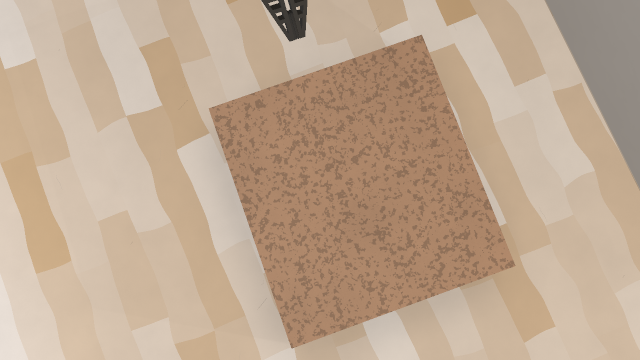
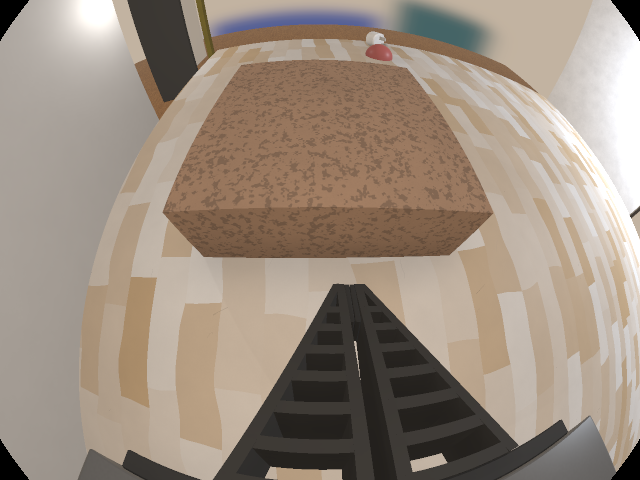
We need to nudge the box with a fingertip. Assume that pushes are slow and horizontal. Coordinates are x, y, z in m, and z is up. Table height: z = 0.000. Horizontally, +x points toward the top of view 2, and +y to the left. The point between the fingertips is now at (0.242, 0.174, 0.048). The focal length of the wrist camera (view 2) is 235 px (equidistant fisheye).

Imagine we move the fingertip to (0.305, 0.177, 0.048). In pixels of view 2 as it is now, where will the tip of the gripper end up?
(337, 187)

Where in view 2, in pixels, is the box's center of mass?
(327, 130)

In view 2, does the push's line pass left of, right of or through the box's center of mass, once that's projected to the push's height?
Through it

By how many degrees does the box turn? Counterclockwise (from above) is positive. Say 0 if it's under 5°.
0

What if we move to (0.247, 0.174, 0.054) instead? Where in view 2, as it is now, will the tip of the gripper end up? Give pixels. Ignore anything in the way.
(349, 280)

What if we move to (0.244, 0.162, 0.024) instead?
(364, 300)

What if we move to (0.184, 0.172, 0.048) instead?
(355, 418)

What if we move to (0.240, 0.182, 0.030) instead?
(329, 305)

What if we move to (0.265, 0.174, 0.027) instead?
(341, 264)

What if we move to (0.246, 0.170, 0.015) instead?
(348, 301)
